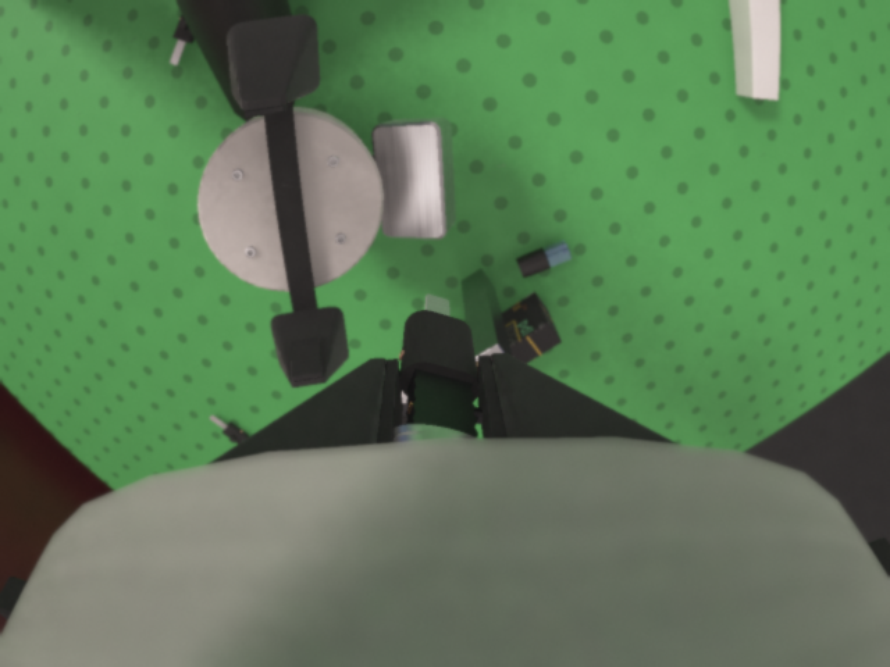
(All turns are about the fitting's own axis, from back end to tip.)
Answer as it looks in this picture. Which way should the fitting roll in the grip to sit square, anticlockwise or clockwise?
anticlockwise

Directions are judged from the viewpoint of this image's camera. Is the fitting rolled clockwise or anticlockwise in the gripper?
clockwise
